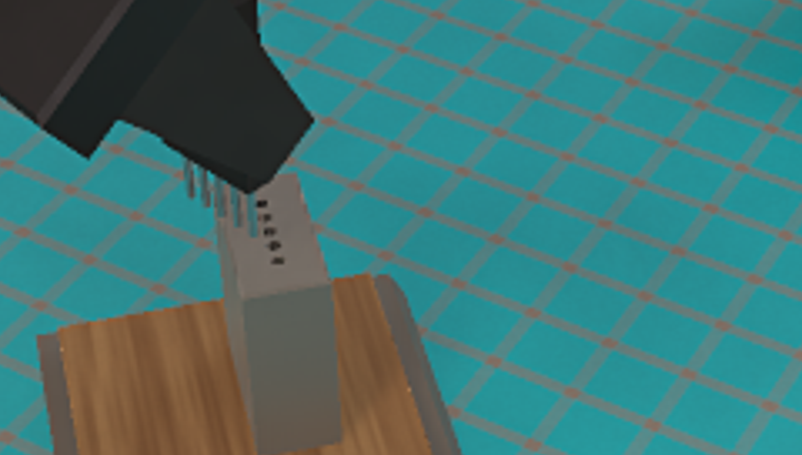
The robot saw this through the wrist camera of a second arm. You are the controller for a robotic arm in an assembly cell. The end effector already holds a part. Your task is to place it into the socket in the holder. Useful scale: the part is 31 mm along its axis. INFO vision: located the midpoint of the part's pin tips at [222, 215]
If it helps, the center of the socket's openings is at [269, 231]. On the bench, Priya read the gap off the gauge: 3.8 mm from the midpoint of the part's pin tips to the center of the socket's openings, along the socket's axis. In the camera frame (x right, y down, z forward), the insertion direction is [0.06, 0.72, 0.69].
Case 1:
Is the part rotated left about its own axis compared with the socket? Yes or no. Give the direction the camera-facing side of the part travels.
no
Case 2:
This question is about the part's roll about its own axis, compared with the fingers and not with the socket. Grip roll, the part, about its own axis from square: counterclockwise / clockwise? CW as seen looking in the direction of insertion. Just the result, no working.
counterclockwise
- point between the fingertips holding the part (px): [224, 103]
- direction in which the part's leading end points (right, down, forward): [0.06, 0.72, 0.69]
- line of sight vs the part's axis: 51°
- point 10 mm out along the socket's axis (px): [263, 159]
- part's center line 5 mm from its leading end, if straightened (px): [218, 179]
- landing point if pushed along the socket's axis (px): [225, 241]
